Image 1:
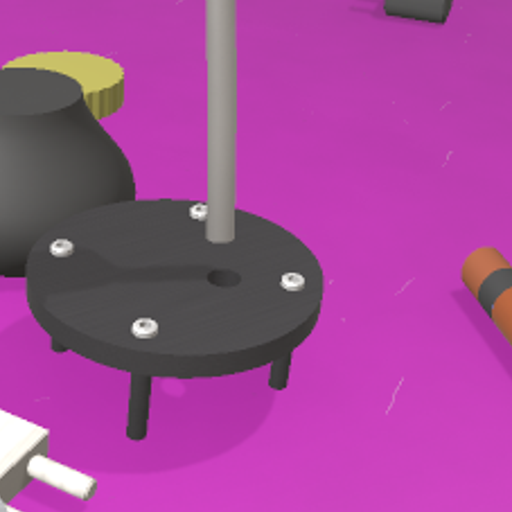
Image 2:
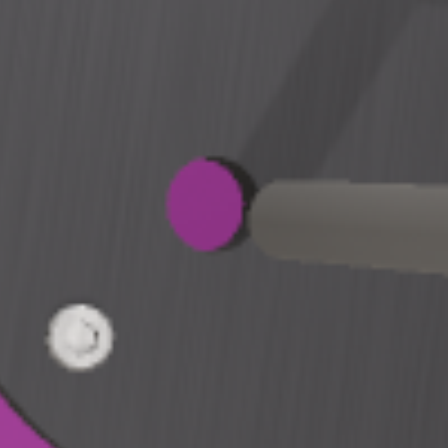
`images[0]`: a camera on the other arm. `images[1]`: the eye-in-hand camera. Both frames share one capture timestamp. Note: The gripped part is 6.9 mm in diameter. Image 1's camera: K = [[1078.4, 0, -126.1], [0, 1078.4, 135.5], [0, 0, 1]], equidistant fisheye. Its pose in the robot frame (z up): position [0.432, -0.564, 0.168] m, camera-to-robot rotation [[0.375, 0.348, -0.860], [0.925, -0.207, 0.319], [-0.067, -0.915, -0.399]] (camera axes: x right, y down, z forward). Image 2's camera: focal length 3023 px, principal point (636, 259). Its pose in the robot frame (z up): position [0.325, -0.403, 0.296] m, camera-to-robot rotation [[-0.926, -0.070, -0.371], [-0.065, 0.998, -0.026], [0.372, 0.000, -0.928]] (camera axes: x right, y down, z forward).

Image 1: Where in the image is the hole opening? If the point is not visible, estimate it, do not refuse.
(224, 278)
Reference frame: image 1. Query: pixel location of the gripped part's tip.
(220, 237)
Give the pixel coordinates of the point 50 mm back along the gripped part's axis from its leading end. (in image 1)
(221, 34)
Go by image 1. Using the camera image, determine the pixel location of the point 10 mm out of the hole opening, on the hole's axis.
(227, 242)
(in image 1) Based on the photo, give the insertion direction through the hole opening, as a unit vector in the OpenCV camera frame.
[0.07, 0.91, 0.40]
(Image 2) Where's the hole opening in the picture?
(214, 204)
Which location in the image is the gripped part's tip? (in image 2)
(285, 219)
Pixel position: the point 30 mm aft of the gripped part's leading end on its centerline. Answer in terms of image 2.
(430, 229)
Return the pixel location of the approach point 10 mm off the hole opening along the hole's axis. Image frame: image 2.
(242, 202)
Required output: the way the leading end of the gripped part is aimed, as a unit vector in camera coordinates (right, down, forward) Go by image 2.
[-0.48, -0.04, 0.87]
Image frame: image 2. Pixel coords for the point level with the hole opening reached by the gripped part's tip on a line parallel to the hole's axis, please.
(259, 221)
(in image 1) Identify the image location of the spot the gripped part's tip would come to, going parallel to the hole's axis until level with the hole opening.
(217, 269)
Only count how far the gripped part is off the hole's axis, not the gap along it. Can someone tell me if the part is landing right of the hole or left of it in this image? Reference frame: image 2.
It's landing right of it.
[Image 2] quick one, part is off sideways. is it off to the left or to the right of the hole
to the right
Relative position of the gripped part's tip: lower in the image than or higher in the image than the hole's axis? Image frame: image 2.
Lower
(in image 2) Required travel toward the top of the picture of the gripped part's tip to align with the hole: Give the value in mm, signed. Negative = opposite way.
+1
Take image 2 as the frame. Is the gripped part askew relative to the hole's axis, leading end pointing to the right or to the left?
Left
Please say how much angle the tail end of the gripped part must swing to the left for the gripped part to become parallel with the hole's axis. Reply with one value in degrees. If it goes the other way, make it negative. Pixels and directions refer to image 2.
+7
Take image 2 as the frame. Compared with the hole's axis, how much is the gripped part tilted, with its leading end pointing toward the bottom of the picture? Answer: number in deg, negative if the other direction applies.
-2
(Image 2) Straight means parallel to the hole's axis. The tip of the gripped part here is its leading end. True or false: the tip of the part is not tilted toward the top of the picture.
False
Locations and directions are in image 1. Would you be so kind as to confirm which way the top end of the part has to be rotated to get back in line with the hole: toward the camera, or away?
Toward
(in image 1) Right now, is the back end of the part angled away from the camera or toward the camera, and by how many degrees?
Away from the camera, 6 degrees
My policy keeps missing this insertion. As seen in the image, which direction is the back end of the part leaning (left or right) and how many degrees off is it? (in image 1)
Left, 4 degrees
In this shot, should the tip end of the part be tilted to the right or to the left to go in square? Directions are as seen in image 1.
It should be tilted to the left.
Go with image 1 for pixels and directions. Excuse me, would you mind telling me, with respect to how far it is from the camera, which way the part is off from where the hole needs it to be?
Too far from the camera
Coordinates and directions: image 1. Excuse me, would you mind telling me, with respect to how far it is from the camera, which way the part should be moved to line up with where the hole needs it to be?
Nearer the camera
